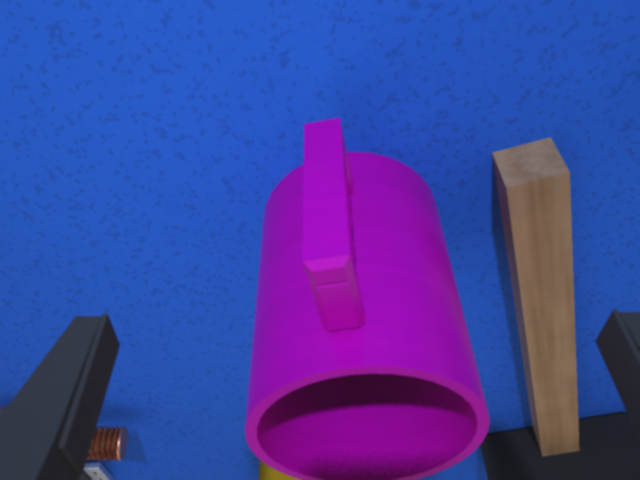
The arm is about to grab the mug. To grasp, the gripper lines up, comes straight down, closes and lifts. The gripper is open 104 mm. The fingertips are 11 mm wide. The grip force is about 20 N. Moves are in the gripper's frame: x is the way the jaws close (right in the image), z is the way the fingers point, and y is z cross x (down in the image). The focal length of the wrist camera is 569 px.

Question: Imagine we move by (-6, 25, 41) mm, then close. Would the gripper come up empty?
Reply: No.

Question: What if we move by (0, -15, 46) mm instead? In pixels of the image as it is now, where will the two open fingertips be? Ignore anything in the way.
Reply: (145, 146) and (555, 145)
